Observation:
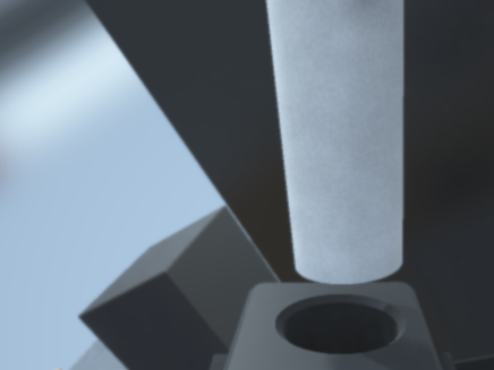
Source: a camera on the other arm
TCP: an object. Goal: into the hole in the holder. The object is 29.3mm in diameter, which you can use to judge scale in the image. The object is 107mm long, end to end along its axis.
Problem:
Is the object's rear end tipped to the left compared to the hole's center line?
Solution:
yes

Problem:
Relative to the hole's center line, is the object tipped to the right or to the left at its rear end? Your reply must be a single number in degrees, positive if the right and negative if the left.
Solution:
-3.3

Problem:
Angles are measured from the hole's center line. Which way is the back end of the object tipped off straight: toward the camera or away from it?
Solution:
The back end is tipped toward the camera.

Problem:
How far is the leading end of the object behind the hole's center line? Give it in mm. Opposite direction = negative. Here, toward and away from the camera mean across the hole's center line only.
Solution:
5.4

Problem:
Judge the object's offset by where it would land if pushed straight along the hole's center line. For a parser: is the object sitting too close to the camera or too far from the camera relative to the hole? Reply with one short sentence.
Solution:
It is too far from the camera.
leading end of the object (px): (348, 261)
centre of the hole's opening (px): (340, 320)
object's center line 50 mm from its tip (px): (337, 55)
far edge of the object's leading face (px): (348, 243)

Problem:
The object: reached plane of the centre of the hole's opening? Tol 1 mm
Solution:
no
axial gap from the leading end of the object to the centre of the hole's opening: 15.5 mm
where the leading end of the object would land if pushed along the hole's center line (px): (348, 312)
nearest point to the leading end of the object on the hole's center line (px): (340, 269)
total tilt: 3.6°
